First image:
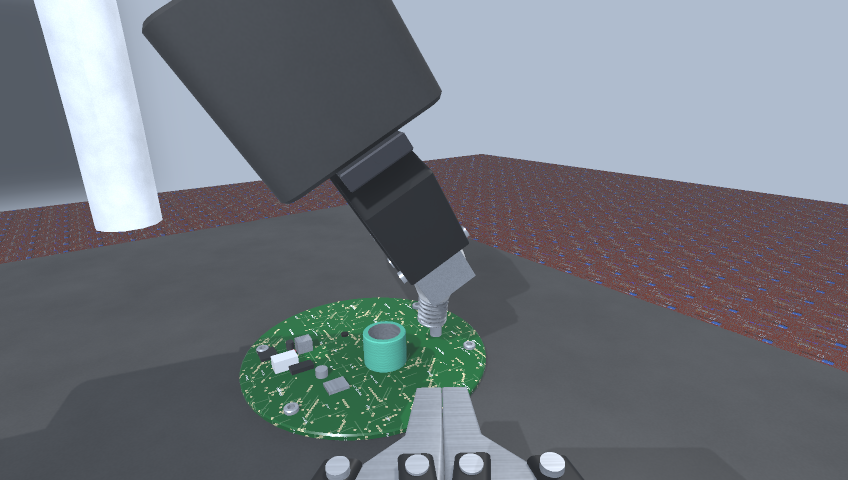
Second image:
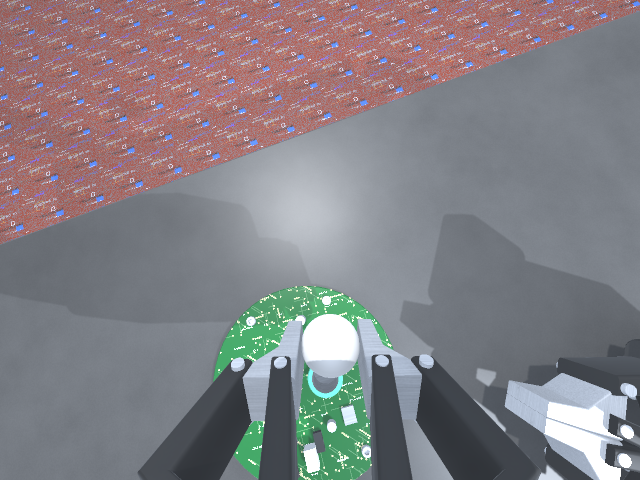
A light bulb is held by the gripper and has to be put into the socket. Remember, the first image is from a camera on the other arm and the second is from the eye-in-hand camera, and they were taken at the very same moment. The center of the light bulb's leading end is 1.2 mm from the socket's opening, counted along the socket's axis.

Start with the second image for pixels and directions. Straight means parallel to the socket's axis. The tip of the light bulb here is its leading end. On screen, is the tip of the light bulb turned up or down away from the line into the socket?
down
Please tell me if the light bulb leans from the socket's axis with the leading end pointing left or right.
Left
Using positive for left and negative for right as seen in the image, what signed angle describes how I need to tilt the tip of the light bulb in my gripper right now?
-9.2°
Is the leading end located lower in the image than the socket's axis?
No
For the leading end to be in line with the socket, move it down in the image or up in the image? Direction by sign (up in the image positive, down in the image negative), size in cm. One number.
-2.30
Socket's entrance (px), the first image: (384, 331)
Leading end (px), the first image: (431, 319)
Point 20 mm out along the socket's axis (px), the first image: (382, 290)
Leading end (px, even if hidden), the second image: (321, 334)
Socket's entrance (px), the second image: (325, 378)
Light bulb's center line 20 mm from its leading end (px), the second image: (326, 340)
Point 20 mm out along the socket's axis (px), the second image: (324, 393)
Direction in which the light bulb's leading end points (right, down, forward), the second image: [-0.13, 0.23, 0.96]
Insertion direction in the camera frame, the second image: [0.04, 0.21, 0.98]
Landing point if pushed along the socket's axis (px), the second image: (321, 334)
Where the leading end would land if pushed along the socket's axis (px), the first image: (431, 321)
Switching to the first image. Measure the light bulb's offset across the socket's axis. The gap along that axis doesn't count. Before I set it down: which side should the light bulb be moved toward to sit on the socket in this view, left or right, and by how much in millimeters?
Left, 21.9 millimeters
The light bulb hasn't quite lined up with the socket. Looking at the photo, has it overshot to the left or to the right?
It has overshot to the right.
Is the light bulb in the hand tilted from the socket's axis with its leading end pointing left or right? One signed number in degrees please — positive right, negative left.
-3.6
